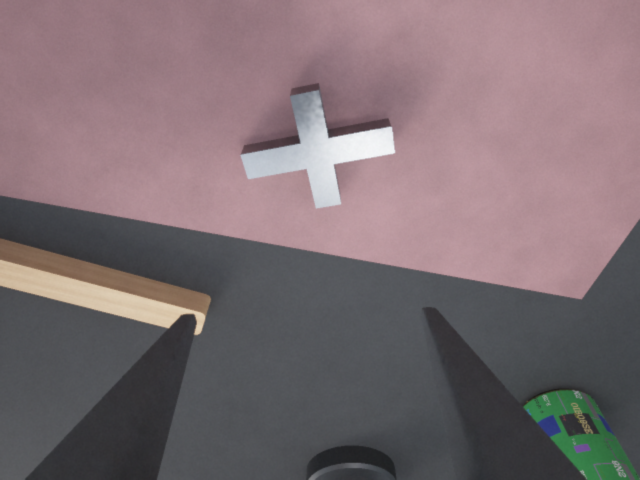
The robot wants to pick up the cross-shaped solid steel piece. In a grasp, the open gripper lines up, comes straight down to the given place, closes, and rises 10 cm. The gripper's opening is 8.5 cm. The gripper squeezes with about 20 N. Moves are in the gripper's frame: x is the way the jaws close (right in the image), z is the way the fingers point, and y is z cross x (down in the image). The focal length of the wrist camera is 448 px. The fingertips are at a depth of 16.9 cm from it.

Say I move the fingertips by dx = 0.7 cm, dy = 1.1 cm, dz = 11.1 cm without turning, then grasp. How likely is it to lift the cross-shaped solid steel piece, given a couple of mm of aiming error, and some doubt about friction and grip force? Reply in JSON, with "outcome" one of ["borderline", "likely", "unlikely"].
{"outcome": "borderline"}
